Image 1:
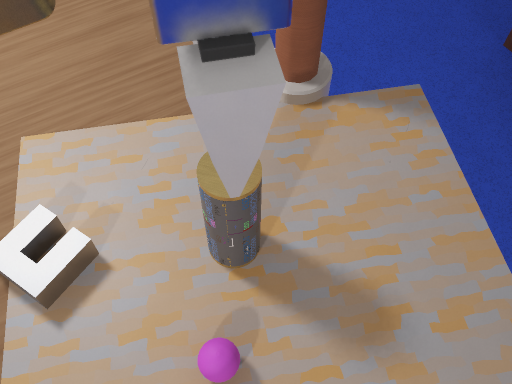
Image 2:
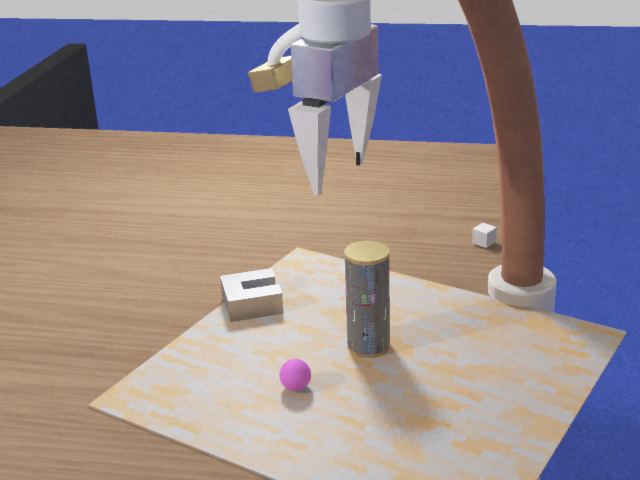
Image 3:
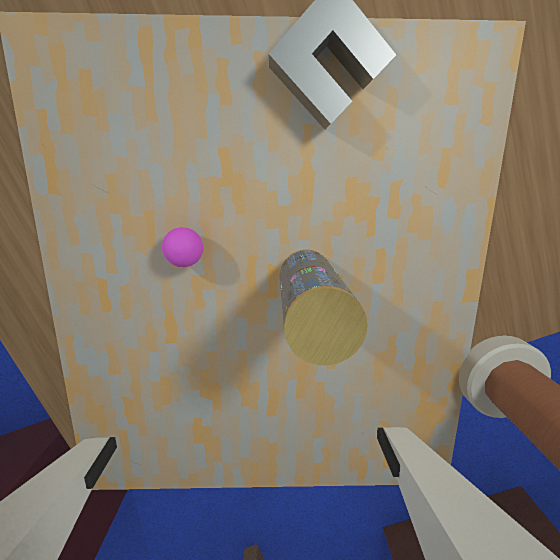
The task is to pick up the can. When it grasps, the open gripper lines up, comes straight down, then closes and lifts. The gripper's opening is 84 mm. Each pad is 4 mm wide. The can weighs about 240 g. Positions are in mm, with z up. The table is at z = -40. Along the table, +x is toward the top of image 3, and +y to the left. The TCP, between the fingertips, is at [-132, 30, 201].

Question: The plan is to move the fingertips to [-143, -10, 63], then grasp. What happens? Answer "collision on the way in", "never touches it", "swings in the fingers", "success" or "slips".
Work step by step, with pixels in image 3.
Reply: Open fingertips: [258, 315] and [374, 312]
Their height above the table: 103 mm
Way in: clear.
The fingers overlap it by 31 mm from their tips.
Width at the pads: 52 mm
Once gripped, the pads press on it head-on.
Weight: about 240 g
Center of mass: [313, 295], 2 mm horizontally from the middle of where it's gripped
The pads can hold that.
Answer: success

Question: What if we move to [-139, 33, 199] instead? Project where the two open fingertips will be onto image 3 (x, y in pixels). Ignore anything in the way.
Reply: [113, 455] and [365, 446]

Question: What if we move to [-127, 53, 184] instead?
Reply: [72, 399] and [303, 391]

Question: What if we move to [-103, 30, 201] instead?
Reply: [104, 361] and [383, 352]

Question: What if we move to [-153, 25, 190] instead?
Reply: [150, 468] and [376, 460]

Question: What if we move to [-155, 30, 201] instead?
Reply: [125, 497] and [371, 488]

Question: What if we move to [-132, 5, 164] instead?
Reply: [214, 377] and [409, 371]
